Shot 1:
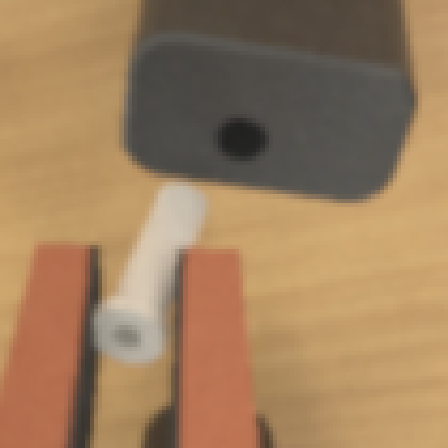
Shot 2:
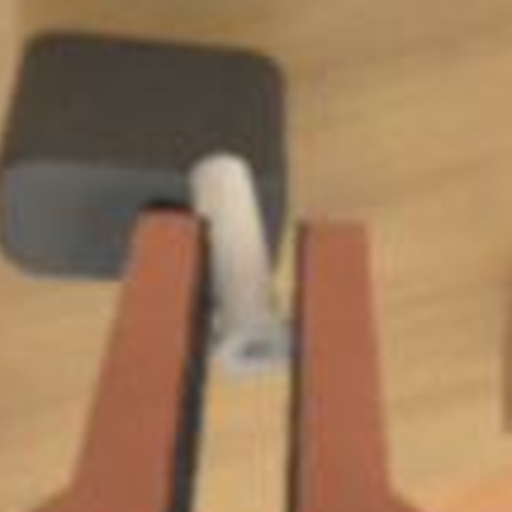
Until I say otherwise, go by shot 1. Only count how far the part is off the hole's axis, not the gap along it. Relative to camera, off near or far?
Far
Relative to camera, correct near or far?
Near
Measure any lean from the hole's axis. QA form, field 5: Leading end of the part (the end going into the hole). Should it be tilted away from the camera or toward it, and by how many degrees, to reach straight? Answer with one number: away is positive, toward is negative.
-3°
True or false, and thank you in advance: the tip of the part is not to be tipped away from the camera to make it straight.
True
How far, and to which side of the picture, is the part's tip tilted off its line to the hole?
10° to the right
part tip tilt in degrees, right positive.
10
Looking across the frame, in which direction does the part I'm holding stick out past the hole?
To the left.
